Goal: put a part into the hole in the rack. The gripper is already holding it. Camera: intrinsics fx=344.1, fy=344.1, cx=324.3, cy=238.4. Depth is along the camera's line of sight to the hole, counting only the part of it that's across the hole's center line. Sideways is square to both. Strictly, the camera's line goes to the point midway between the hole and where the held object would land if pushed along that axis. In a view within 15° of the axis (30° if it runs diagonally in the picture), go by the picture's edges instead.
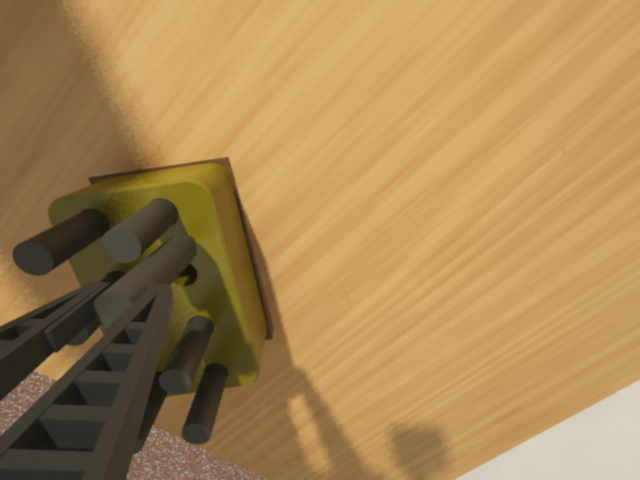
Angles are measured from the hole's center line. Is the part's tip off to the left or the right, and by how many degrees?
The right, 4°
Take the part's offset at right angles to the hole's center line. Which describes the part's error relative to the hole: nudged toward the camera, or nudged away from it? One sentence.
It's nudged toward the camera.
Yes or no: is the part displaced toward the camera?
Yes
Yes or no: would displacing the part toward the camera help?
No
